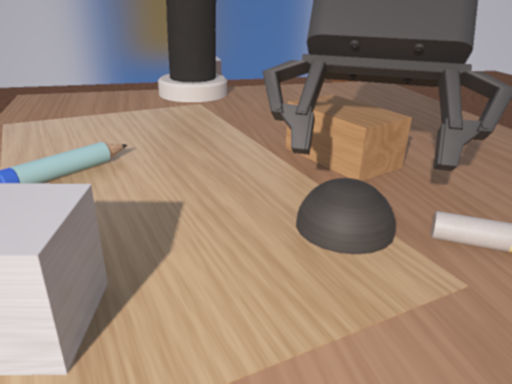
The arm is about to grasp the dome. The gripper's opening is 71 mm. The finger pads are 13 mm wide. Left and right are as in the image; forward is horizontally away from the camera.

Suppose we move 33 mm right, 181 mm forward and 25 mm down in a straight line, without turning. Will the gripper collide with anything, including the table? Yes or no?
Yes
